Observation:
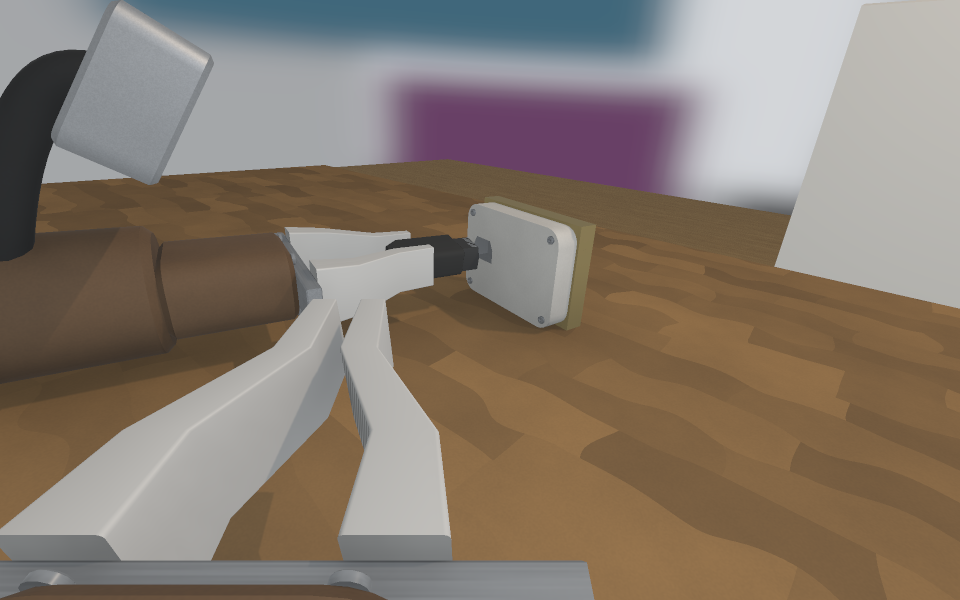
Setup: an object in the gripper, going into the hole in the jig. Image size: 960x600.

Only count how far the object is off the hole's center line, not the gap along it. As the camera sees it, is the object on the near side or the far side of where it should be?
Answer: the near side
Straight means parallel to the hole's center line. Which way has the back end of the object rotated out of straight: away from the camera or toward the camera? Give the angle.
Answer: Away from the camera, 5°
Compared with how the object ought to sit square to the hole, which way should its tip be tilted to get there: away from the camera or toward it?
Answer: Away from the camera
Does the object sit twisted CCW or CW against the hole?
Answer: It sits twisted 11° CW.
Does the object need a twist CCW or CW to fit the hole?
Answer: It needs an 11° twist CCW.
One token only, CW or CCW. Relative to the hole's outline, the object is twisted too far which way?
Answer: CW
